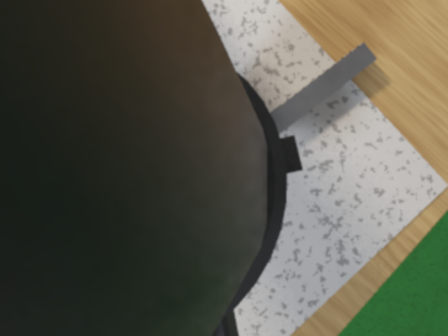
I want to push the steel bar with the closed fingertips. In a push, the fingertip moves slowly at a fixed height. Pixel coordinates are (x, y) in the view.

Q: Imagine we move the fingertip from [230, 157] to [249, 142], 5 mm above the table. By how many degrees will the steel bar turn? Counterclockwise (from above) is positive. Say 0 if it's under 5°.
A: 0

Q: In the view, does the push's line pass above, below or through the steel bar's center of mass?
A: Through it

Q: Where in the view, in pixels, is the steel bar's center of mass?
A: [307, 98]
